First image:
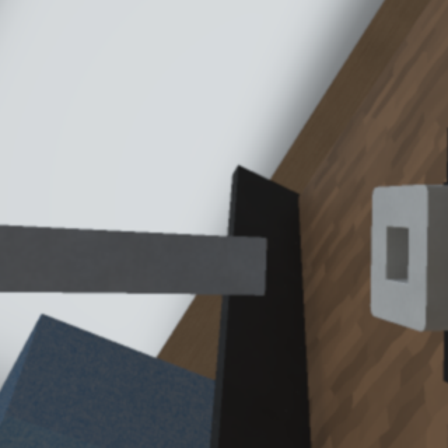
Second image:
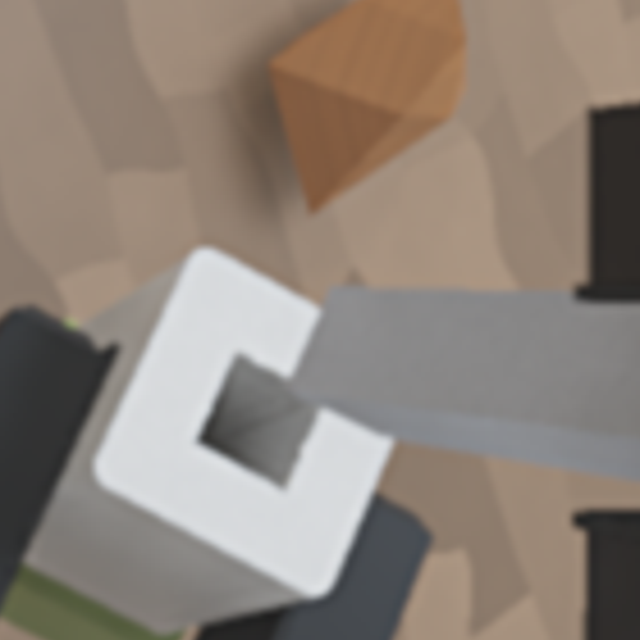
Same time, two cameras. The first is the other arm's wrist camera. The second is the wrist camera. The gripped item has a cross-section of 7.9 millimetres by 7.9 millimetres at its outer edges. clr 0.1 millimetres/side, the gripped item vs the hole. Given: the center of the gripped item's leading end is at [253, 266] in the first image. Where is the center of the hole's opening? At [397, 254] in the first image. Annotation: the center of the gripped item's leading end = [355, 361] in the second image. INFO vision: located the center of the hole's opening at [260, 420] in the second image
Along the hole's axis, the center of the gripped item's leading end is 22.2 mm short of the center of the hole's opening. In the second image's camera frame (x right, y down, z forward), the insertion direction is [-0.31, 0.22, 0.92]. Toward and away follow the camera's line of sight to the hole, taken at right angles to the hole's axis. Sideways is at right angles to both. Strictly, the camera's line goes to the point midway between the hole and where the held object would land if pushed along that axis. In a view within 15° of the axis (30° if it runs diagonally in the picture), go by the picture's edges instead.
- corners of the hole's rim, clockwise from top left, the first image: [387, 226], [408, 228], [407, 284], [386, 279]
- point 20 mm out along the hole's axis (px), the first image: [268, 254]
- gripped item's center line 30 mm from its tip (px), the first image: [36, 259]
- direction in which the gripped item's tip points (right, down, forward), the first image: [0.85, 0.06, 0.52]
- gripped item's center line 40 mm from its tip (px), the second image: [602, 386]
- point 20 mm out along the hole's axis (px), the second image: [363, 376]
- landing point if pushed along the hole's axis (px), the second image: [241, 412]
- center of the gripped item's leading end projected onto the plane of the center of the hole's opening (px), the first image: [397, 265]
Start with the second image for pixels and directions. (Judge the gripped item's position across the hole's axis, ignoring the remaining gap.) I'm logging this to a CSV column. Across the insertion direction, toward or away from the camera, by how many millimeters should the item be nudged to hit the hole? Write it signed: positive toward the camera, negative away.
-1
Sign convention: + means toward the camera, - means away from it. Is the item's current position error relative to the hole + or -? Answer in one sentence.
The error is +.
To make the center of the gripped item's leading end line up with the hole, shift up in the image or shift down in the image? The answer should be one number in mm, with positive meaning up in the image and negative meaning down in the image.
-1
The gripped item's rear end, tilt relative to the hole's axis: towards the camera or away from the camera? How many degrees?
towards, 7.8°
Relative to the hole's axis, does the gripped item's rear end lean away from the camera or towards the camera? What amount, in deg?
towards, 7.8°
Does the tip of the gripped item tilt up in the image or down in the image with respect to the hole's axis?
up
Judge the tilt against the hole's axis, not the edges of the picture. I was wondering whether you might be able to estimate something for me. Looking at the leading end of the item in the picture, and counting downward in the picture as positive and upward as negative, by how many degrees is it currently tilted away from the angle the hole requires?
-9.8°
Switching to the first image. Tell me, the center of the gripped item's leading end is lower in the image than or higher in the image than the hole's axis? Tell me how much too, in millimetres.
lower, 2 mm
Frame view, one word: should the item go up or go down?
up
